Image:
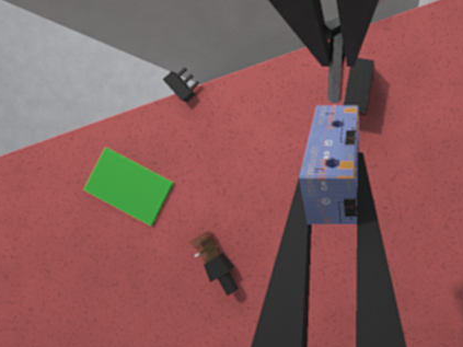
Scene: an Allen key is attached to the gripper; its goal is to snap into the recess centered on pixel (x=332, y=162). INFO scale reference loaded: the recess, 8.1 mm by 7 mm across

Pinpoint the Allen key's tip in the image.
(334, 100)

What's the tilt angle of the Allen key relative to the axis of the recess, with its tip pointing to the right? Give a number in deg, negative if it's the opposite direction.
-6.8

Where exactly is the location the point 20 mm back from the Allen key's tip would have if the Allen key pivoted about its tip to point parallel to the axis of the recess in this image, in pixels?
(331, 63)

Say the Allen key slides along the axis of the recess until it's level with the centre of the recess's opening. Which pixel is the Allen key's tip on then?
(337, 133)

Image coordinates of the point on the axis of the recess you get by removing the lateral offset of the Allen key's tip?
(329, 127)

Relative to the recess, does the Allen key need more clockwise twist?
No.

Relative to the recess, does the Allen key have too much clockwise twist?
Yes.

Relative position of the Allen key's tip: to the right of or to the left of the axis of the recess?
right

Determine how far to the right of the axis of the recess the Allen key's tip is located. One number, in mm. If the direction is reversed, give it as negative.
3.5

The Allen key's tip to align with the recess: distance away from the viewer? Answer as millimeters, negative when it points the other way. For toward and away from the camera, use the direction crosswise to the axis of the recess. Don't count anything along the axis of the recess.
-24.3

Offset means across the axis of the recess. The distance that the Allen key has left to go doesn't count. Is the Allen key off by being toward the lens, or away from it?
Away from the lens, 24.3 mm.

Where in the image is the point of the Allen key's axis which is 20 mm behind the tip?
(336, 63)
